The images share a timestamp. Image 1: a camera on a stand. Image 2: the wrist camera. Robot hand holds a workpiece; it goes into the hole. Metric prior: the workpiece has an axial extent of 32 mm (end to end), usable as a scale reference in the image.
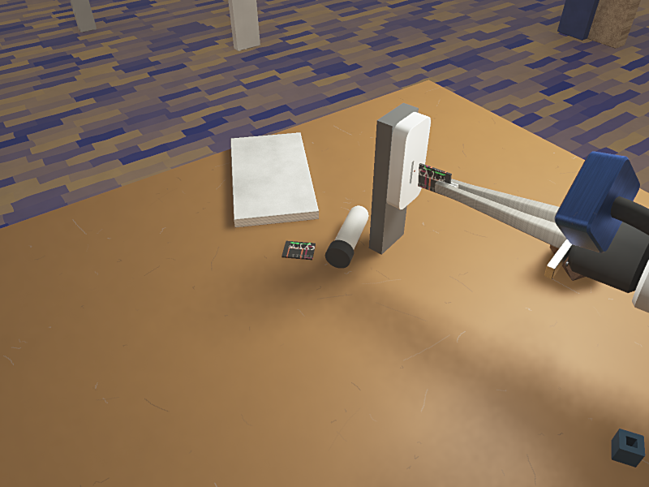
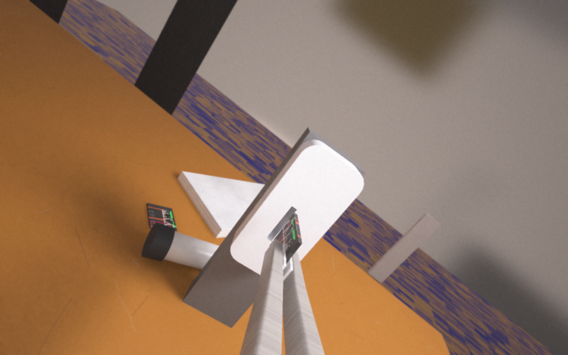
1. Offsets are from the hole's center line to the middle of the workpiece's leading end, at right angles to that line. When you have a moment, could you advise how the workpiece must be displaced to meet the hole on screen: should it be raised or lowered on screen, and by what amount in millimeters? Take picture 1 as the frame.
Lowered, 1.3 mm

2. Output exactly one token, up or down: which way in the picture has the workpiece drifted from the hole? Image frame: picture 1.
up

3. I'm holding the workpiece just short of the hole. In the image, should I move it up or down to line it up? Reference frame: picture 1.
down

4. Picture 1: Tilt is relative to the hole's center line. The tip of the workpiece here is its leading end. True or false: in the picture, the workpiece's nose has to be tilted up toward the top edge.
True

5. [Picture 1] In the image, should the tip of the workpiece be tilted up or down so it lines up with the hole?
up

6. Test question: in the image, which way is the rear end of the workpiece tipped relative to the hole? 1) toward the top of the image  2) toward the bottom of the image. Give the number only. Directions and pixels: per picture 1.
1
